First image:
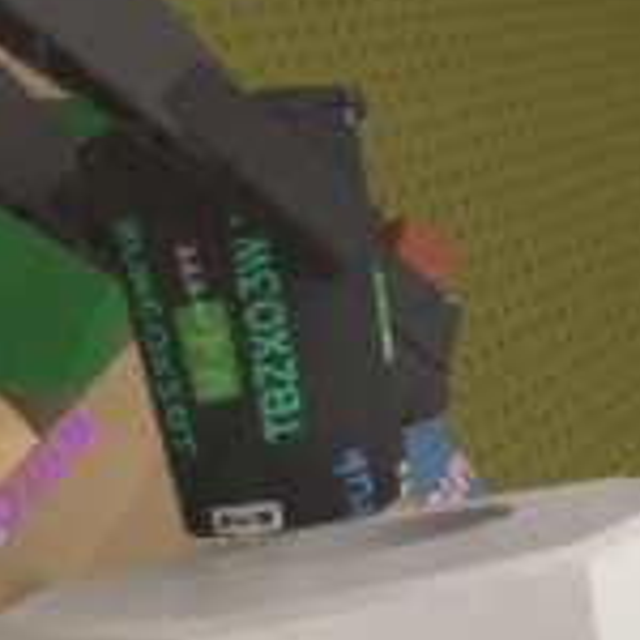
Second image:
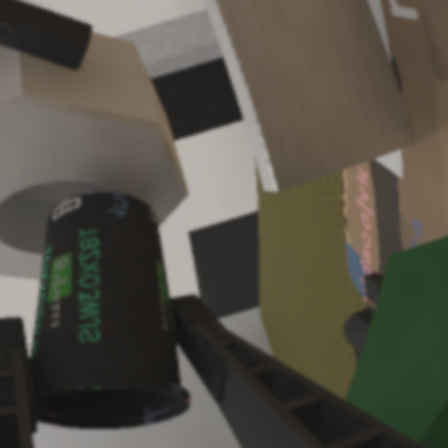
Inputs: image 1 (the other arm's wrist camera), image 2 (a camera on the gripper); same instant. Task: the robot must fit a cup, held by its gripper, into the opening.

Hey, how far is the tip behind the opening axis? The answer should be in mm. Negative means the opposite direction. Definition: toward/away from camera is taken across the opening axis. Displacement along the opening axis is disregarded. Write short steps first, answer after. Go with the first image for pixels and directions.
The first image: tip at (297, 507), opening at (362, 536)
The second image: tip at (102, 226), opening at (57, 221)
Let g be the gap along the axis, d the offset away from the first image's camera, and s the offset to the right in the first image
s ≈ -7.0 mm
In the first image it looks 5.0 mm out along the axis: 1.0 g + 0.09 d = 5.0
In the second image it looks 11.0 mm across the axis (right is positive): 0.89 d - 0.45 s = 11.0
Solving: g = 4.2 mm, d = 8.8 mm
=> 8.8
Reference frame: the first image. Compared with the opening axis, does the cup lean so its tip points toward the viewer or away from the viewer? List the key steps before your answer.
If it were straight, the cup would be seen about 87° from end-on
It's seen about 80° from end-on
Its rear end leans 87 - 80 = 7° toward the viewer, so its tip points away from the viewer
=> Away
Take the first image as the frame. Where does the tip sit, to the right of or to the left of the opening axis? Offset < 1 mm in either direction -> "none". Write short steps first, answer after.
Tip at (297, 507), opening at (362, 536)
Gap along the axis ≈ 4.3 mm
Pushed straight in, it lands at (303, 541)
Its miss has a component of 59.3 px to the left
Scale that way ≈ 8.51 px/mm
Offset = 59.3 / 8.51 = 7.0 mm
=> Left
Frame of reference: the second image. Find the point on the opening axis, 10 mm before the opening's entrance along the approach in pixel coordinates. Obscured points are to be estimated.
(61, 255)
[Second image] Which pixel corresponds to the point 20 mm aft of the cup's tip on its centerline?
(103, 297)
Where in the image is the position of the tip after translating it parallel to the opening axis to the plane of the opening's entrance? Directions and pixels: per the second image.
(100, 212)
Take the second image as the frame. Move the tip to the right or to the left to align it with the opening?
Left
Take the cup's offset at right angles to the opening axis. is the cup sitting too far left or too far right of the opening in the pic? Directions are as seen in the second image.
too far right
